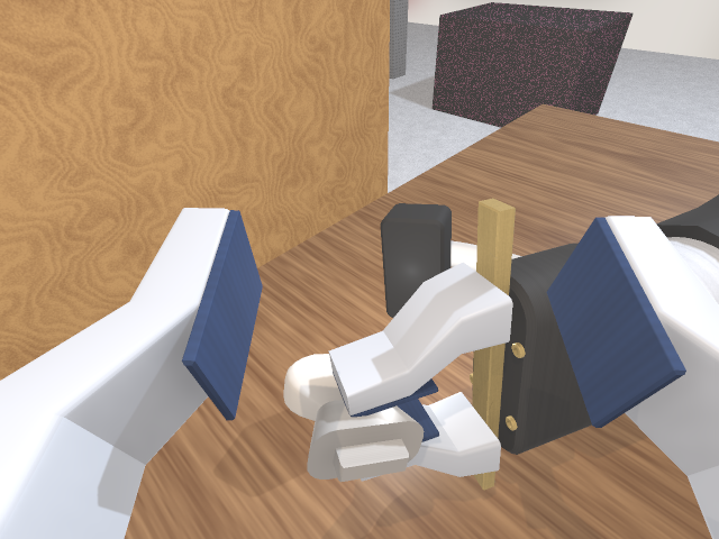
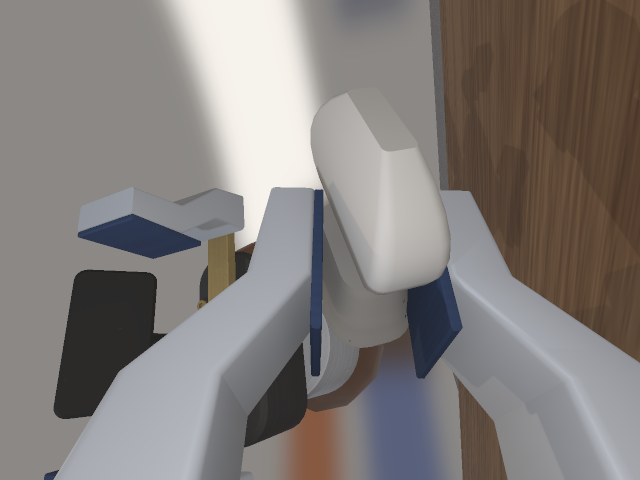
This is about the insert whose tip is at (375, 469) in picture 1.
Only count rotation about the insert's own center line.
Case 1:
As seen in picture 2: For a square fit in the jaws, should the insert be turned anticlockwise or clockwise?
Clockwise
